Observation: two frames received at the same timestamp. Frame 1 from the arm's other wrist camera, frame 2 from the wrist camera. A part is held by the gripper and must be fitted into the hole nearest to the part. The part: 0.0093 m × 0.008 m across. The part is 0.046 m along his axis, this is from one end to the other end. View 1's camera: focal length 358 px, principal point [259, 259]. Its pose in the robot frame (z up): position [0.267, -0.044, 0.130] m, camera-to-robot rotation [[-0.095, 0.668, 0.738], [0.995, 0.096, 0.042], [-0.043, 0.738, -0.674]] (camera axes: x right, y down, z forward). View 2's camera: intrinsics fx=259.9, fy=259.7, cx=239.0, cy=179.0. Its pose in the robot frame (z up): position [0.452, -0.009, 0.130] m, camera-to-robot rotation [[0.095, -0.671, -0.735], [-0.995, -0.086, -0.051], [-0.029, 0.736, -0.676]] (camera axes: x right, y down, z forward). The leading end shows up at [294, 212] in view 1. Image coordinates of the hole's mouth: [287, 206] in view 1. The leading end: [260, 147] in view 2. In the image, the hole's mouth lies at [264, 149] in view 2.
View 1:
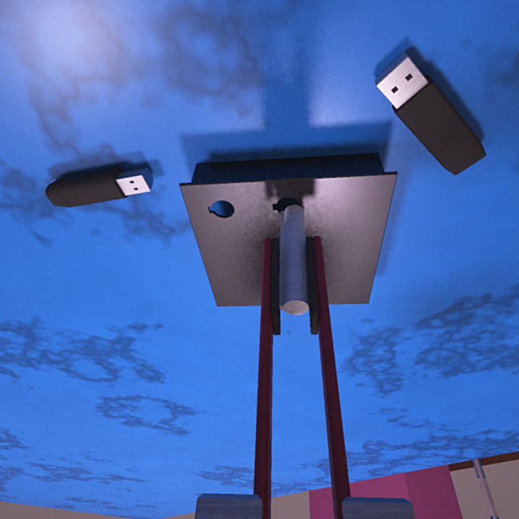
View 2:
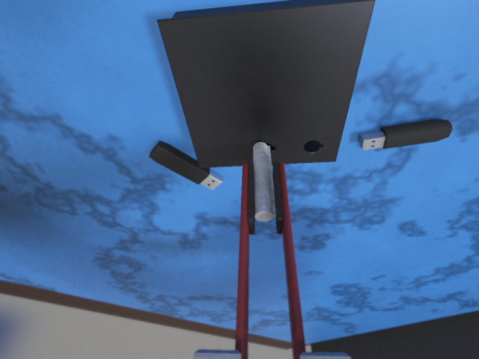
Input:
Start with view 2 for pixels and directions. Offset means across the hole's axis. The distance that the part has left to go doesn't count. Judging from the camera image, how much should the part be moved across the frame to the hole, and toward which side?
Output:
2 mm toward the right
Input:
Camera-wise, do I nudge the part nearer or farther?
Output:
farther
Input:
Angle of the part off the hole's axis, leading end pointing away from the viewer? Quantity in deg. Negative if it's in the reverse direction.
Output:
0
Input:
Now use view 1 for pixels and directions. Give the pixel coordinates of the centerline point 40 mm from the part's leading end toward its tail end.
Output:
[295, 293]
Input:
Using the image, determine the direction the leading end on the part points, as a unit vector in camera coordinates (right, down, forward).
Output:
[0.05, -0.74, 0.67]
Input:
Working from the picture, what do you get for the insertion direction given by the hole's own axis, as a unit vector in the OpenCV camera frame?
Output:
[0.04, -0.74, 0.67]
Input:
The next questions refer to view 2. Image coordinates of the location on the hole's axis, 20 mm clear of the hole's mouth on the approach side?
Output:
[266, 175]
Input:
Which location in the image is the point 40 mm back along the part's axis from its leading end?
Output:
[263, 205]
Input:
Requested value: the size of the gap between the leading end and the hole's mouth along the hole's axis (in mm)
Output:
1 mm
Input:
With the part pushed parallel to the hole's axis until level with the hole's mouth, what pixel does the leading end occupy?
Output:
[260, 146]
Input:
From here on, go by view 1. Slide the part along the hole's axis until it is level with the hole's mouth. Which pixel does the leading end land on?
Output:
[294, 210]
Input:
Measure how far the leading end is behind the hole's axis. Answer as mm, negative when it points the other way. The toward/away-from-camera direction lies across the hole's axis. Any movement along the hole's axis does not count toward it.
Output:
2
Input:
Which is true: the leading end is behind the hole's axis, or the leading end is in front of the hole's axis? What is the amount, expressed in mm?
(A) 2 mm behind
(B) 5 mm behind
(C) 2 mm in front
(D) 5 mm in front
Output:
A
